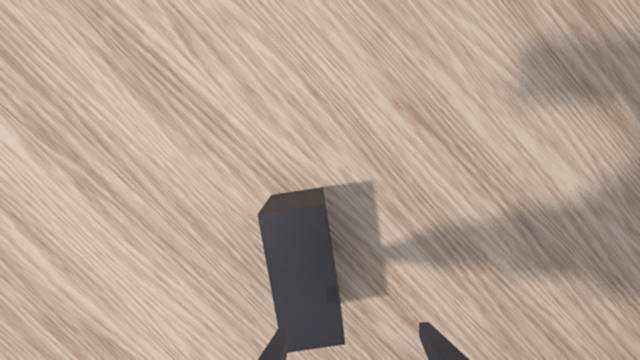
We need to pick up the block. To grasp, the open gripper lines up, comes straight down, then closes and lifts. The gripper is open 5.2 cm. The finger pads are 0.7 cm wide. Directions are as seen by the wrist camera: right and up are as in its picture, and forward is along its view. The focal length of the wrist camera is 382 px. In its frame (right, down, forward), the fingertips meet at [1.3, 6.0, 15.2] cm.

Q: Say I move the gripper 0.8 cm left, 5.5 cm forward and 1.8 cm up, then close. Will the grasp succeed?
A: No
